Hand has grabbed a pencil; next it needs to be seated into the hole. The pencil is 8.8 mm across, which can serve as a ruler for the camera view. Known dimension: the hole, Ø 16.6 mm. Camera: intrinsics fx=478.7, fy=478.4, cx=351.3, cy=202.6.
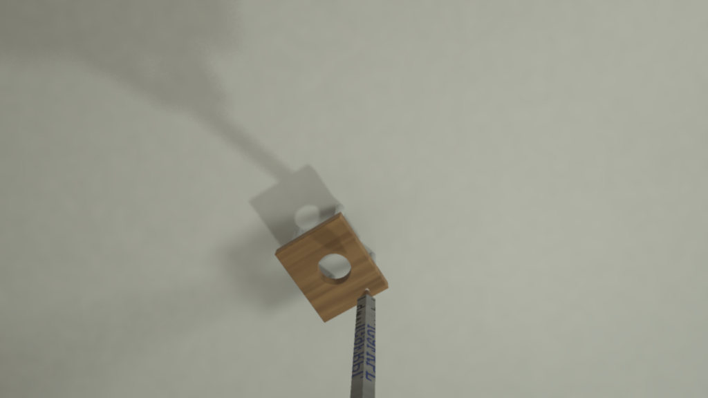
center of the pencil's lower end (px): (366, 289)
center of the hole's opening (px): (334, 269)
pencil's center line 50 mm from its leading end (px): (364, 359)
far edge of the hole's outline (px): (333, 284)
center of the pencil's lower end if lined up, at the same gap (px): (331, 287)
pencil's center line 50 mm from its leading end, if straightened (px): (367, 357)
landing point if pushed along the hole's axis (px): (366, 270)
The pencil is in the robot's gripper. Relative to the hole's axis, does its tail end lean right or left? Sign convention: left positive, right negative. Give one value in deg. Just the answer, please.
+1
